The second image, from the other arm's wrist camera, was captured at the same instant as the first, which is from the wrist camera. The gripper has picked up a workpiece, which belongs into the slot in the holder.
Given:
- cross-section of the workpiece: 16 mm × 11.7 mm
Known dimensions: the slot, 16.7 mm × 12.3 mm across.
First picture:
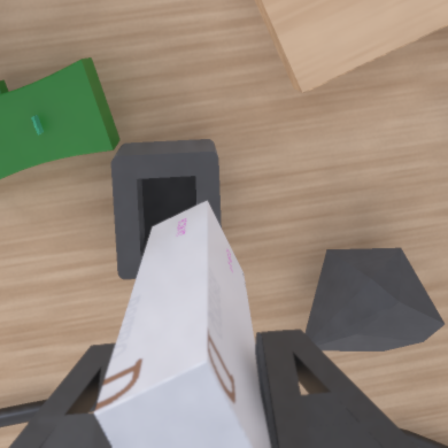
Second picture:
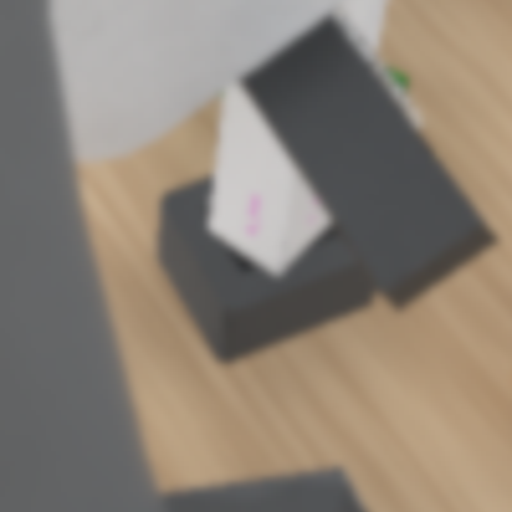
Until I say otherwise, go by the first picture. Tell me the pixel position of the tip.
(198, 249)
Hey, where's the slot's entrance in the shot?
(168, 216)
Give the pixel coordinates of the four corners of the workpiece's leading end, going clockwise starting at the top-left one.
(152, 226), (207, 200), (243, 272), (189, 298)
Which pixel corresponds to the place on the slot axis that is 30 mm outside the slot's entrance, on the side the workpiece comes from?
(162, 277)
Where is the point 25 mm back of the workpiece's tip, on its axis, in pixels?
(195, 312)
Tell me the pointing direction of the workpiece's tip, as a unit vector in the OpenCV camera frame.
[-0.04, -0.10, 0.99]
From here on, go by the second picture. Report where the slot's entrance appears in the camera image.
(273, 221)
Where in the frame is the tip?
(279, 217)
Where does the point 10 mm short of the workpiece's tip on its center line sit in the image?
(285, 172)
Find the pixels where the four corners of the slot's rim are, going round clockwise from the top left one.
(202, 208), (302, 170), (344, 233), (242, 273)
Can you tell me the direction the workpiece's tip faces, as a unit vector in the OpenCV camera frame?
[0.00, 0.68, 0.74]
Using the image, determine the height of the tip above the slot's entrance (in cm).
1.1 cm
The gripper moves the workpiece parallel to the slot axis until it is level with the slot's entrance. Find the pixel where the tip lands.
(271, 260)
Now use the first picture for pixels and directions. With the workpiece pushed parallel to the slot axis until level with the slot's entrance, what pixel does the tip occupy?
(197, 230)
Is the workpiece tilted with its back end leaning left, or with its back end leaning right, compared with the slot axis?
Left
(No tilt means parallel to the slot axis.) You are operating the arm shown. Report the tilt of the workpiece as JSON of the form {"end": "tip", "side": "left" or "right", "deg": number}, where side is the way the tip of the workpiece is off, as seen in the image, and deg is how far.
{"end": "tip", "side": "right", "deg": 2}
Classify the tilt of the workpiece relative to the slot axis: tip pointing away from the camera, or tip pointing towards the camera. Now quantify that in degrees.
Away, 1°
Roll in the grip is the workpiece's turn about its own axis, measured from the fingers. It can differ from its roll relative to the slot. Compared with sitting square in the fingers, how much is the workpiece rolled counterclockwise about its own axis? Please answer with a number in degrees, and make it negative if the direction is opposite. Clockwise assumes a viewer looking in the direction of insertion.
24
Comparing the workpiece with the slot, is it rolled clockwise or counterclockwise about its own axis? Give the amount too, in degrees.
Counterclockwise, 24°
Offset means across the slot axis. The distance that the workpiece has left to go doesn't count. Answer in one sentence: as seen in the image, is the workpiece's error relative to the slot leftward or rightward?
Its error is rightward.
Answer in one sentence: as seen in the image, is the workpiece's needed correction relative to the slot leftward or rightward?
Its needed correction is leftward.
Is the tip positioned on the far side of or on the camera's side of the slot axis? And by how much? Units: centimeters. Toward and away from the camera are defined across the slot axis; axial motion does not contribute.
Far side, 0.3 cm
